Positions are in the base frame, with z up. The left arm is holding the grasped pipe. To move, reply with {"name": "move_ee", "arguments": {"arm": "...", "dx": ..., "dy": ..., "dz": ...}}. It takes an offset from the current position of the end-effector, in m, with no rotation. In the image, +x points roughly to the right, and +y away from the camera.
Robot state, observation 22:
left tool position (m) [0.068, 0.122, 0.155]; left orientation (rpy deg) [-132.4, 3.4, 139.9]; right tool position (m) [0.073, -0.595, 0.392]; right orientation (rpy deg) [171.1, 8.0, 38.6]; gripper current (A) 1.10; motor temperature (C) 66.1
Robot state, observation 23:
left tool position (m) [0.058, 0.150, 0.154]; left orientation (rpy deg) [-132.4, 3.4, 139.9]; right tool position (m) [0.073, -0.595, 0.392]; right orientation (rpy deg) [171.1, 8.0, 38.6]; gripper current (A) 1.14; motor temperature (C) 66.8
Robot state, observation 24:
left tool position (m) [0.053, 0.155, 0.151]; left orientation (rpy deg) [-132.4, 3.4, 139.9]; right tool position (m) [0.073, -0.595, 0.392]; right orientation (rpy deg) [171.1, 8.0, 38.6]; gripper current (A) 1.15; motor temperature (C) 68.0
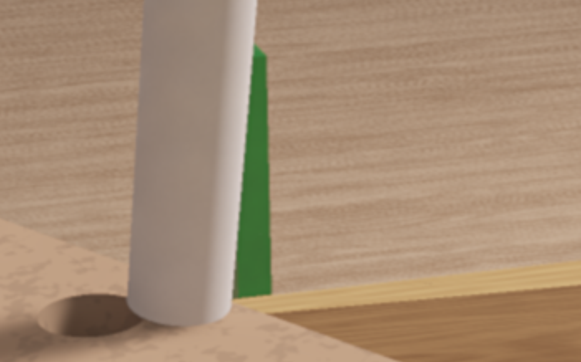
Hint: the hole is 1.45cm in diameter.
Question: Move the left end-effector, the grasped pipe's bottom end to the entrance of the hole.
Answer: {"name": "move_ee", "arguments": {"arm": "left", "dx": -0.012, "dy": 0.000, "dz": -0.001}}
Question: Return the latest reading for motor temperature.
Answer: 68.0 C
